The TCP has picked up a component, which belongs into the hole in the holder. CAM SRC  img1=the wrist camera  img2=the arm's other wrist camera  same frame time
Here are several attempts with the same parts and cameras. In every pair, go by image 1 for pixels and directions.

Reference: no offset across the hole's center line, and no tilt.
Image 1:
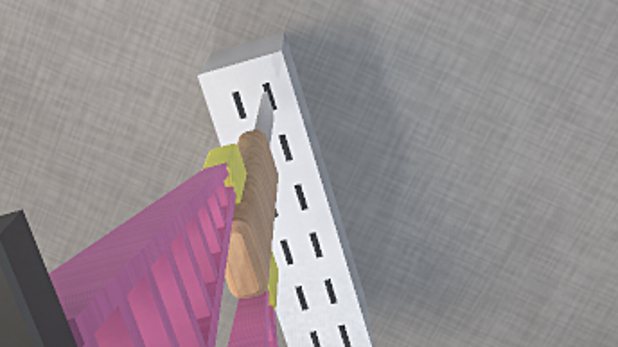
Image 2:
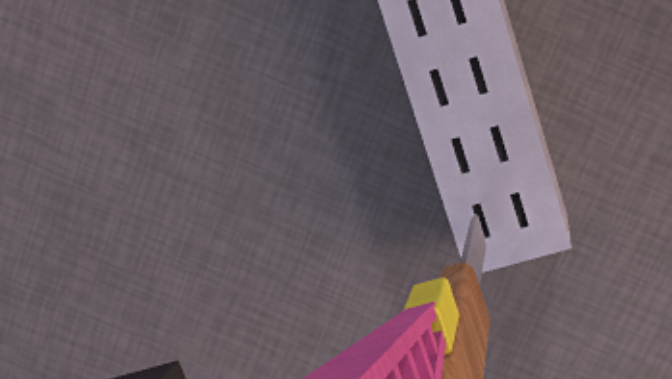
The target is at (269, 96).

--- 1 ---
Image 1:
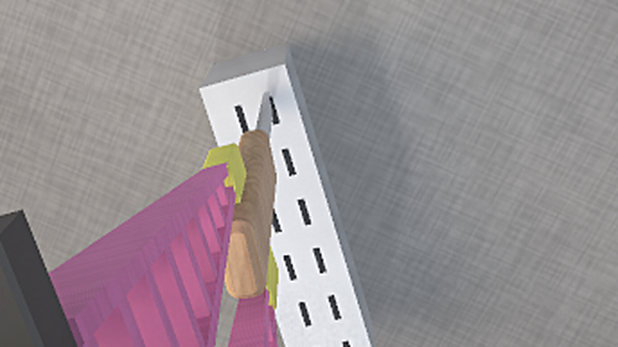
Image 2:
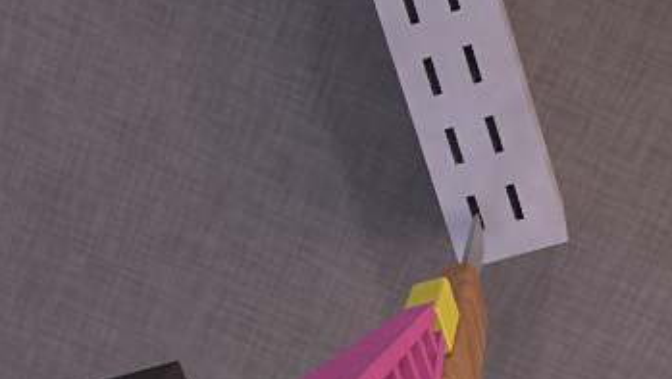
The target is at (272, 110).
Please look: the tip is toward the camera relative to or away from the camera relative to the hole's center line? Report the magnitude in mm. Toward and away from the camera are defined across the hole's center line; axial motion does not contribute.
Toward, 4.0 mm
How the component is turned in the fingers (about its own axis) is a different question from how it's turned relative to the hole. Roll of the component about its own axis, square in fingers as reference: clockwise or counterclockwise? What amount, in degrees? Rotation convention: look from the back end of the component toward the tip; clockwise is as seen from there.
Clockwise, 5 degrees
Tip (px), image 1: (268, 101)
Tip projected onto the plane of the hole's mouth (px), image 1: (269, 100)
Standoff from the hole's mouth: 0.7 mm

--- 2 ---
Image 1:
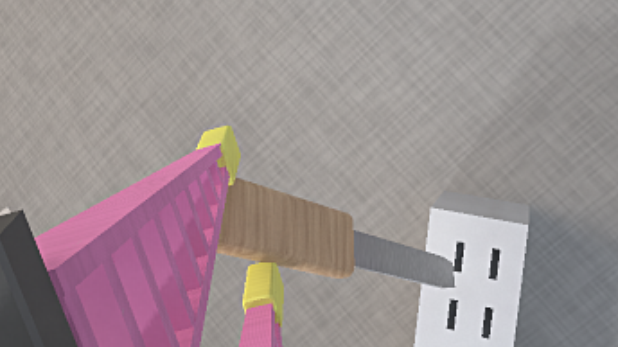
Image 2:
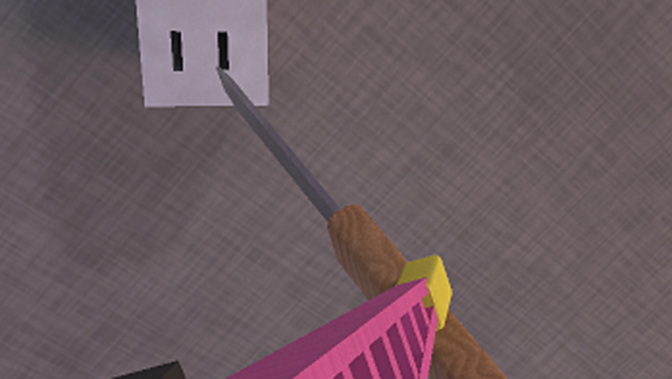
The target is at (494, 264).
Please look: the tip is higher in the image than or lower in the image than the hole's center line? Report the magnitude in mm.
Higher, 1.1 mm
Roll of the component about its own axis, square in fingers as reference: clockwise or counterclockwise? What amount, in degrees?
Counterclockwise, 11 degrees
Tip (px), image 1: (452, 275)
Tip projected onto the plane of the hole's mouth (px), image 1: (459, 258)
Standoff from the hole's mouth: 26.7 mm
